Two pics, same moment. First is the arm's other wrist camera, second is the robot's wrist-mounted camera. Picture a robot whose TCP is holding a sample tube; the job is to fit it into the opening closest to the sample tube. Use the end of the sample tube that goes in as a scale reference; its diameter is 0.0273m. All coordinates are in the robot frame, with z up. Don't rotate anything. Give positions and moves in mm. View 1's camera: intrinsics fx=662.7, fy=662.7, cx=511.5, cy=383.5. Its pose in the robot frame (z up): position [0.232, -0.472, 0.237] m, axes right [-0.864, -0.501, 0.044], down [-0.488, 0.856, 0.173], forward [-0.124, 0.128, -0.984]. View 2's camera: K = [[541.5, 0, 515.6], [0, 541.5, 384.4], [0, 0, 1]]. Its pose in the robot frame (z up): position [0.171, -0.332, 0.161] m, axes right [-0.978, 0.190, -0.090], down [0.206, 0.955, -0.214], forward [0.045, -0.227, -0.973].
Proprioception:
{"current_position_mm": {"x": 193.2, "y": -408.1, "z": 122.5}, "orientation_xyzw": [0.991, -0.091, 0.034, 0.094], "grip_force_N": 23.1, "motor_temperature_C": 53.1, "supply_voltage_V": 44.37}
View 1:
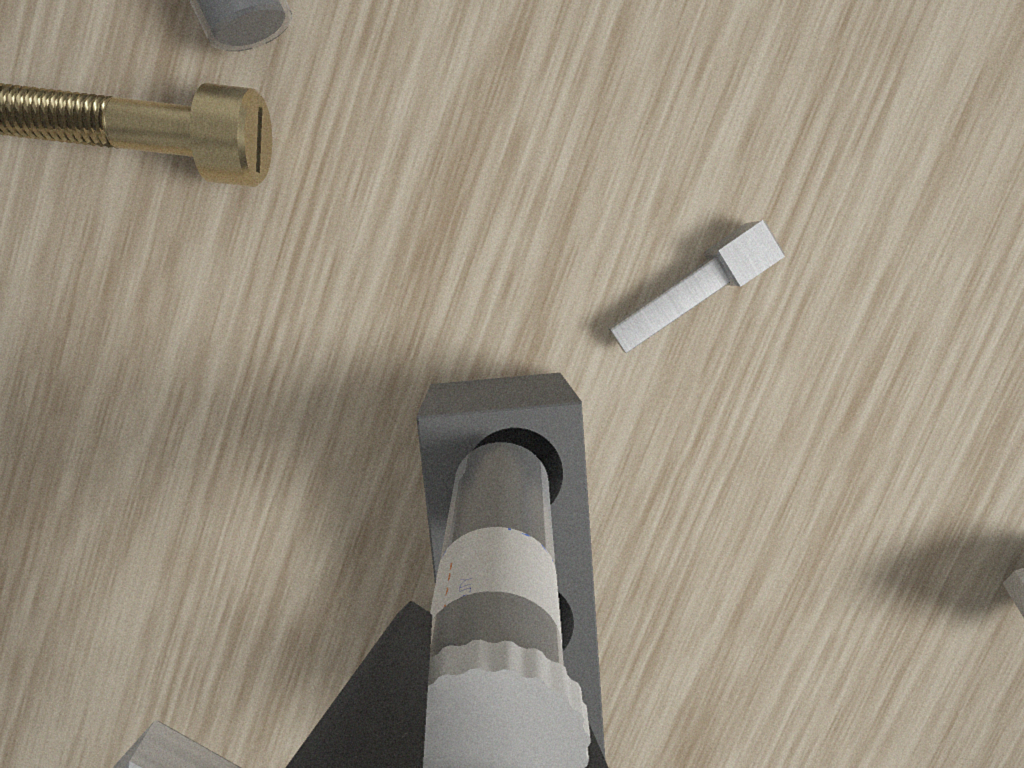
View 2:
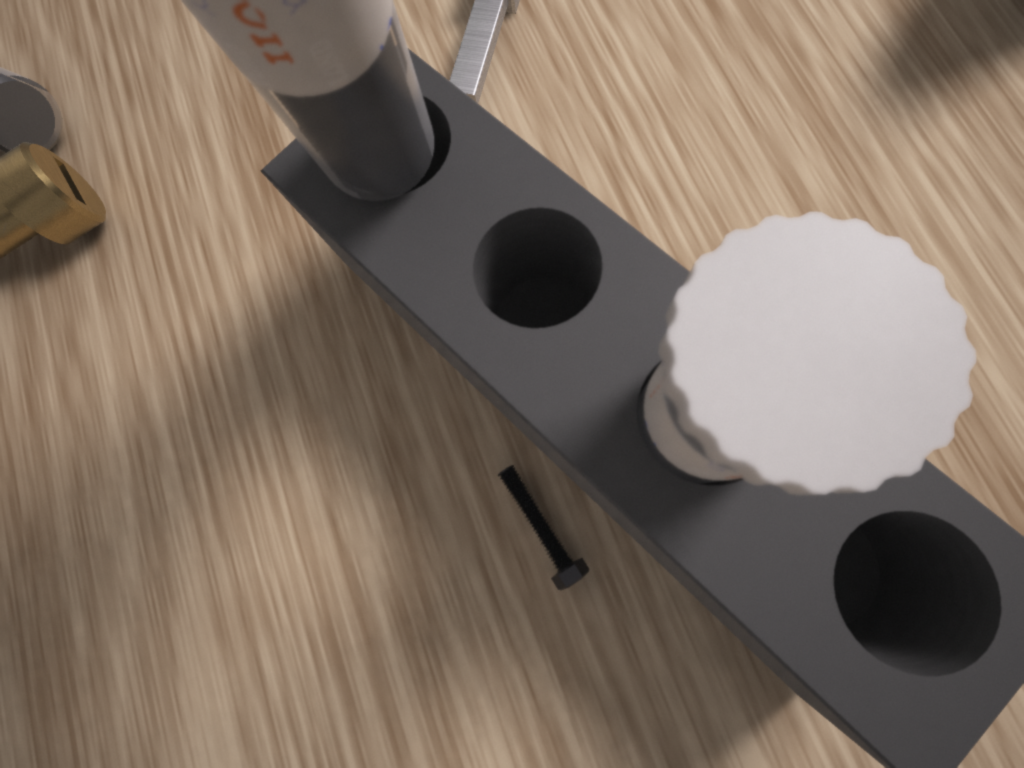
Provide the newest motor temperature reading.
53.1 C
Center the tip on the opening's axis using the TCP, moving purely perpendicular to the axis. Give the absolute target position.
{"x": 190.3, "y": -411.0, "z": 122.5}
